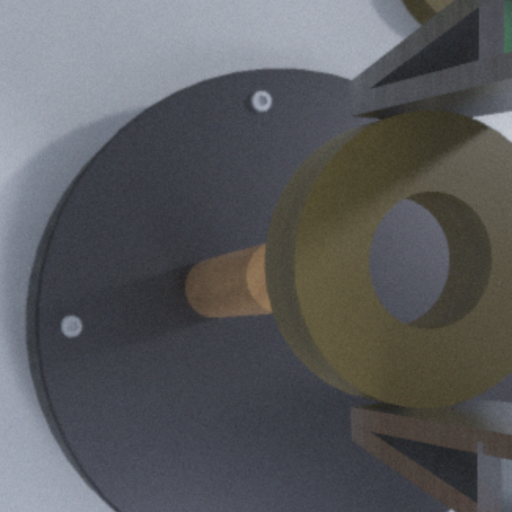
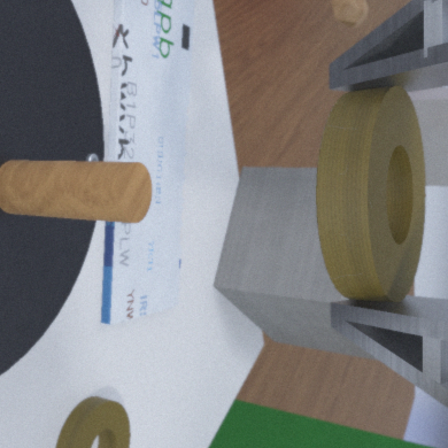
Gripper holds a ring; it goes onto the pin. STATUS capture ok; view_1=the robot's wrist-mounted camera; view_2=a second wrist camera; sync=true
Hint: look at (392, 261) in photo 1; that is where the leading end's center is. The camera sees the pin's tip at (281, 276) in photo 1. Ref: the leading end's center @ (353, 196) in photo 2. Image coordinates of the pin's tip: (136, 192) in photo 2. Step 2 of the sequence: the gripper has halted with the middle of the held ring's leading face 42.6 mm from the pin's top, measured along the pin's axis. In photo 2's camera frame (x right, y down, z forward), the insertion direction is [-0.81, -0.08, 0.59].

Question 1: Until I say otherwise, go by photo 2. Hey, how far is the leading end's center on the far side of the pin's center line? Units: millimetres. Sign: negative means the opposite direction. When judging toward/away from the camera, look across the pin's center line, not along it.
4
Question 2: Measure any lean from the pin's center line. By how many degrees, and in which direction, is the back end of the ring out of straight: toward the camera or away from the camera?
4°, toward the camera
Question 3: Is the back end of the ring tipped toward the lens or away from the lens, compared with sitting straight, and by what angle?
Toward the lens, 4°
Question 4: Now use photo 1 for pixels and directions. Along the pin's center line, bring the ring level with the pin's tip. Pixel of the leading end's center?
(262, 282)
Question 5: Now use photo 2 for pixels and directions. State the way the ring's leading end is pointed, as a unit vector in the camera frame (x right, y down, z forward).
[-0.76, -0.02, 0.65]
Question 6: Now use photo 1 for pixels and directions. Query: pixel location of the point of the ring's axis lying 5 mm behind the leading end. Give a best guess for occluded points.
(416, 261)
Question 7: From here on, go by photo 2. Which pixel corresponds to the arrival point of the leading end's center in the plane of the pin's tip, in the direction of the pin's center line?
(145, 188)
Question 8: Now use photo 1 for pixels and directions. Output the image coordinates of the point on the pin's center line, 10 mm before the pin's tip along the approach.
(306, 272)
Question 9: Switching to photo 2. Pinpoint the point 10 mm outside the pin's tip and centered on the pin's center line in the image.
(179, 194)
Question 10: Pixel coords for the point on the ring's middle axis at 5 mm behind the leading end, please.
(383, 195)
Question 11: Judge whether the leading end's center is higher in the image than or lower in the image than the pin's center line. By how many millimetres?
1 mm higher
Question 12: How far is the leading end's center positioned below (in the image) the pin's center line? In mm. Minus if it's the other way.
-1
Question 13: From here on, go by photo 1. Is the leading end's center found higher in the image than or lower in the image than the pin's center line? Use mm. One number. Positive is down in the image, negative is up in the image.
1
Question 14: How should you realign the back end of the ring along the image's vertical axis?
Tilt it up
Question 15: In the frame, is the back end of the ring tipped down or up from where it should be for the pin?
down
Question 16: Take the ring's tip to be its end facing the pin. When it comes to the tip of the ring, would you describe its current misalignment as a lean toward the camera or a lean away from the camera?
Toward
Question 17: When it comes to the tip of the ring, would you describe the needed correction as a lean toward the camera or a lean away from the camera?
Away
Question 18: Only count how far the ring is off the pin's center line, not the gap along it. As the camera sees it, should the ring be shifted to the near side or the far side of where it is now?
the far side
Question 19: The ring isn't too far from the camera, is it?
No, it isn't.
